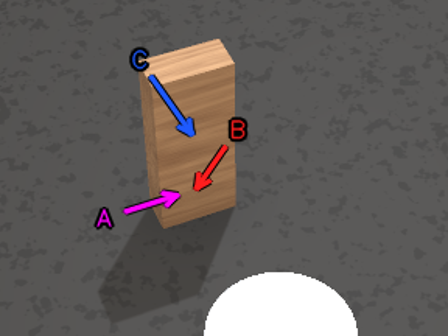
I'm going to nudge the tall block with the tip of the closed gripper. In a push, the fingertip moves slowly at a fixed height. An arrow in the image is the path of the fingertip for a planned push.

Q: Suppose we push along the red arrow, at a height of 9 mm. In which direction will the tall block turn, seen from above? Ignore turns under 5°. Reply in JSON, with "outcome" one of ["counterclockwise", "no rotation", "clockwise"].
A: {"outcome": "clockwise"}
